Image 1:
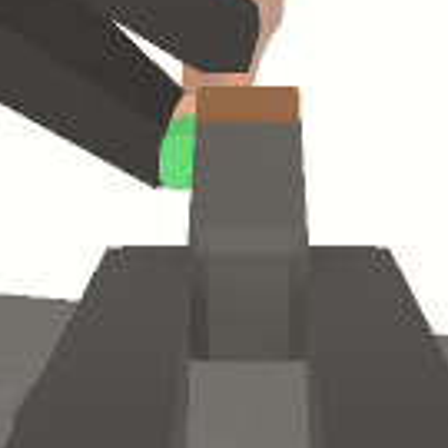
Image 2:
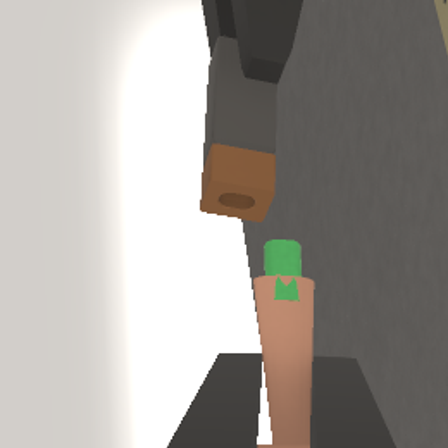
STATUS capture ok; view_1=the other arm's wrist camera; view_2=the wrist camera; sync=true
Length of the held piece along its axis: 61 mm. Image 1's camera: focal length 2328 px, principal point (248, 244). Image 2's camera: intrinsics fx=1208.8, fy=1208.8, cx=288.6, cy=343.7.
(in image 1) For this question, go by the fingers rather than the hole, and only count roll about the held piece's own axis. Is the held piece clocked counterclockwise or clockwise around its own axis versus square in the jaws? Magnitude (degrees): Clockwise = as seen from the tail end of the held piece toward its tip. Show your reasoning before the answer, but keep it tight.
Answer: Across its tip, its midline runs from (159, 159) to (198, 164)
Square in the fingers, that would run from (159, 156) to (197, 167)
So it's rolled about 10° clockwise
=> Clockwise, 10 degrees
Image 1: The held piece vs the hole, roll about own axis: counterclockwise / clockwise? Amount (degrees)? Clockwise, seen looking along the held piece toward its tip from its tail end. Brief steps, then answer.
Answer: Across its tip, its midline runs from (159, 159) to (198, 164)
Matched to the hole, that would run from (159, 161) to (198, 162)
So it's rolled about 5° counterclockwise
=> Counterclockwise, 5 degrees
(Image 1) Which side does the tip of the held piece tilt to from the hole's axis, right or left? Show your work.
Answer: Tip at (178, 162)
20 mm back along its center line: (210, 87)
If it were straight, that would be at (186, 66)
The difference has a component of 25.0 px right
At about 13.37 px/mm, that's 25.0 / 13.37 = 1.9 mm
Its tail end leans asin(1.9 / 20) = 5° that way, so its tip points left
=> Left
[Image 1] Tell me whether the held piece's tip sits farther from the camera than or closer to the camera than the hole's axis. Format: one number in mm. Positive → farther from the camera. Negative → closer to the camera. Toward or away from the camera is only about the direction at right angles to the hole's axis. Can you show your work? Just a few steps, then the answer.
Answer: Image 1: tip at (178, 162), hole at (248, 145)
Image 2: tip at (282, 245), hole at (236, 201)
Let g be the gap along the axis, d the offset away from image 1's camera, and s the offset to the right in image 1
s ≈ -4.4 mm
In image 1 it looks -1.1 mm out along the axis: 0.35 g - 0.94 d - 0.04 s = -1.1
In image 2 it looks 4.6 mm out along the axis: 0.8 g + 0.1 d + 0.6 s = 4.6
Solving: g = 8.5 mm, d = 4.5 mm
=> 4.5
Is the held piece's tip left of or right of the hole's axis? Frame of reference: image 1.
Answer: Left
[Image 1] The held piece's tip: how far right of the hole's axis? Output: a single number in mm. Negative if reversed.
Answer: -4.4
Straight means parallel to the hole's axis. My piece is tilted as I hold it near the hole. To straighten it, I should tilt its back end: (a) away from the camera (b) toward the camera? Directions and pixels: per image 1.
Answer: b
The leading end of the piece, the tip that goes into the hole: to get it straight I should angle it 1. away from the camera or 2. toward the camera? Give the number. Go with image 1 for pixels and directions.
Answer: 1
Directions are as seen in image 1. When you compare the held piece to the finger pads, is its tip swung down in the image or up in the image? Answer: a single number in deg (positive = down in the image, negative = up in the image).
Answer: -5
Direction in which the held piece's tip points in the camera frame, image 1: [-0.09, 0.31, -0.95]
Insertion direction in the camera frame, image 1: [0.00, 0.39, -0.92]
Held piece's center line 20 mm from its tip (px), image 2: (289, 410)
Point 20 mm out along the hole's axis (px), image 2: (231, 347)
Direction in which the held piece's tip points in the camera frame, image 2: [-0.04, -0.91, 0.41]
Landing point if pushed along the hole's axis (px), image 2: (283, 185)
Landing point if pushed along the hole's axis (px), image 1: (175, 210)
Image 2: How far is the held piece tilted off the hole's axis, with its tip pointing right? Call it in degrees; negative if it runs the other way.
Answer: -3
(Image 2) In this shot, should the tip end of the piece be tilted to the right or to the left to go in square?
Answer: It should be tilted to the right.
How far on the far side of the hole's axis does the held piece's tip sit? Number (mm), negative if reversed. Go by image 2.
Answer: -3.5
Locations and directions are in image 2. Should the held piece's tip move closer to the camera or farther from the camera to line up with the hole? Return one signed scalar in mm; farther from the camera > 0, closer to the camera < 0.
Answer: 3.5
